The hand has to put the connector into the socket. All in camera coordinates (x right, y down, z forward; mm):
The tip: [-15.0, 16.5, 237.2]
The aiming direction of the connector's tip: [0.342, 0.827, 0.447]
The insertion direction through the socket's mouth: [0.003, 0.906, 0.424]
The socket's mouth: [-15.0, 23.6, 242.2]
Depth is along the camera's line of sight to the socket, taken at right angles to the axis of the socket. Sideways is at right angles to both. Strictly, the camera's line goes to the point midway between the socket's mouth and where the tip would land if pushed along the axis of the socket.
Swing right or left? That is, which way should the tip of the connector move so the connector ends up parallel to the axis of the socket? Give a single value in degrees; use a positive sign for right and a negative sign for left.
-20.0

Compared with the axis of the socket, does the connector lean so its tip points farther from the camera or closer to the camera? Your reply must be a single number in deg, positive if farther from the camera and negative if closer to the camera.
+1.8

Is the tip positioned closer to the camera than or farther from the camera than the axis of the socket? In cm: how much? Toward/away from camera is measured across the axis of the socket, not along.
Closer, 0.15 cm
